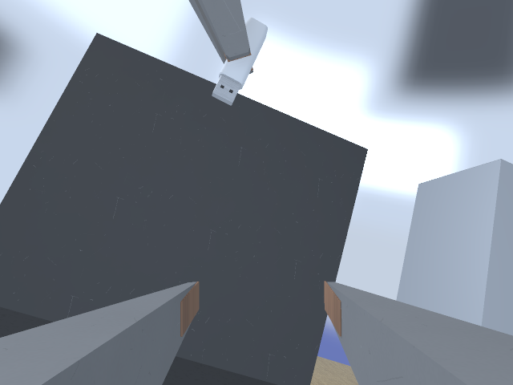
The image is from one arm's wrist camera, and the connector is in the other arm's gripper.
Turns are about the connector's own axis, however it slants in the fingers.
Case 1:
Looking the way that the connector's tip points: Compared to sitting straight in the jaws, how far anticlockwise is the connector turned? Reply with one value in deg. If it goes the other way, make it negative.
21
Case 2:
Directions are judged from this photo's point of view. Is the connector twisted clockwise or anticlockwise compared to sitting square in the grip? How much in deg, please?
21° clockwise
